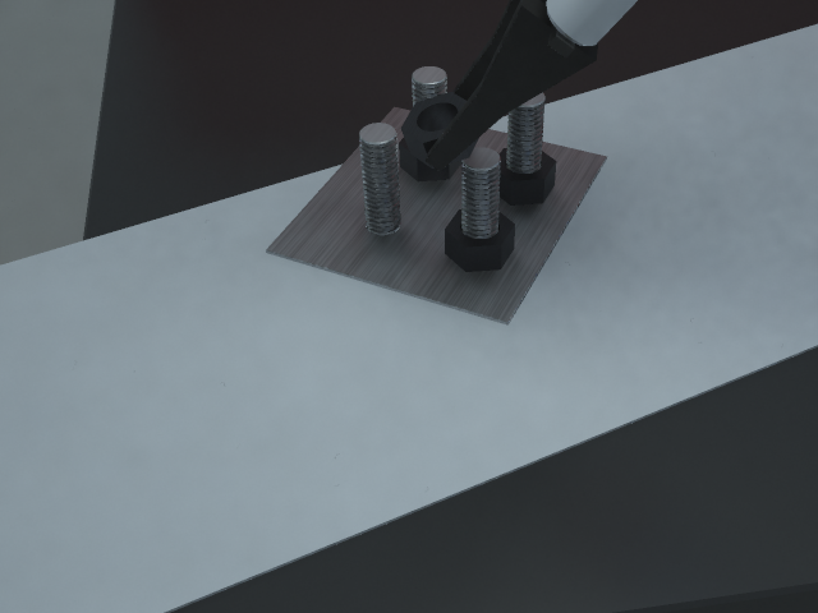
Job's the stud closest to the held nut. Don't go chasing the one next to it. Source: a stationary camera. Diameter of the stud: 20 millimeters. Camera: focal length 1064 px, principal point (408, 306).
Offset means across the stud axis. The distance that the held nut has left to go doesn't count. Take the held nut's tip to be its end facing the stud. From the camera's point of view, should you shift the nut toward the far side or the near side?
The near side
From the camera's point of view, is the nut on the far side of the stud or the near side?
The far side
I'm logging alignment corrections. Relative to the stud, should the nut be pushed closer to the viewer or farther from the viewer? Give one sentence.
It should be pushed closer to the viewer.
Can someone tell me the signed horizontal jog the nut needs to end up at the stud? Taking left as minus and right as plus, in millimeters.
+17.1 mm
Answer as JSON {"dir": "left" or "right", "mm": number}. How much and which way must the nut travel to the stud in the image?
{"dir": "right", "mm": 17.1}
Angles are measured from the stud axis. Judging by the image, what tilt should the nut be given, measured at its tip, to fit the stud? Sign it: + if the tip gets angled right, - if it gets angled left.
-15°
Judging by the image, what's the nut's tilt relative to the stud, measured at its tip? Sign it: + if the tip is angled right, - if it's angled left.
15°
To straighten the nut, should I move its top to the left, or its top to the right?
Top to the right
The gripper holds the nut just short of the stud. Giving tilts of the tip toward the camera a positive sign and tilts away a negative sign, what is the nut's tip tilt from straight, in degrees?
-7°
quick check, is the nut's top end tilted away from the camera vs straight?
no
